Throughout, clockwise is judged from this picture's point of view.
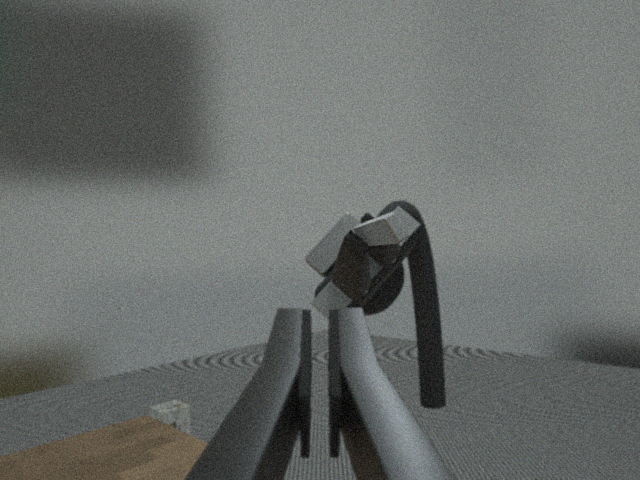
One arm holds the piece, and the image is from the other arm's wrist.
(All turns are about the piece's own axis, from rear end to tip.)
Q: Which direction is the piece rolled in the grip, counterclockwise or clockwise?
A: clockwise

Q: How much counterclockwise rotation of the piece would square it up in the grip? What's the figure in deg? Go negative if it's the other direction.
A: 14.8
